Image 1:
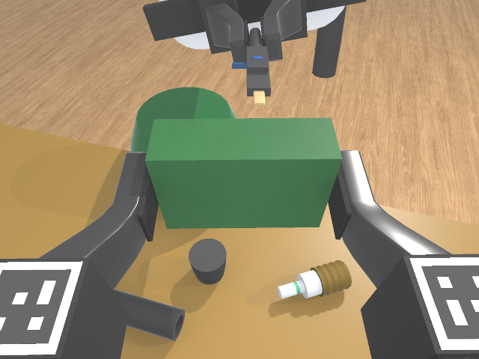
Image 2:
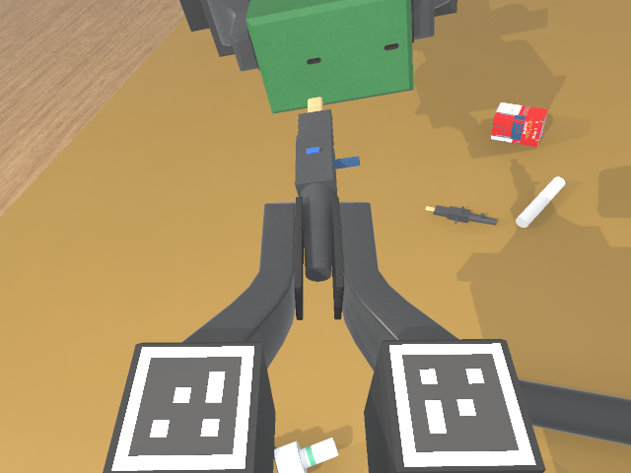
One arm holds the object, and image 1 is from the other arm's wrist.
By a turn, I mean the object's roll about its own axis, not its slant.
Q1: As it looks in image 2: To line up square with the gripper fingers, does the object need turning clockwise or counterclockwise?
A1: clockwise
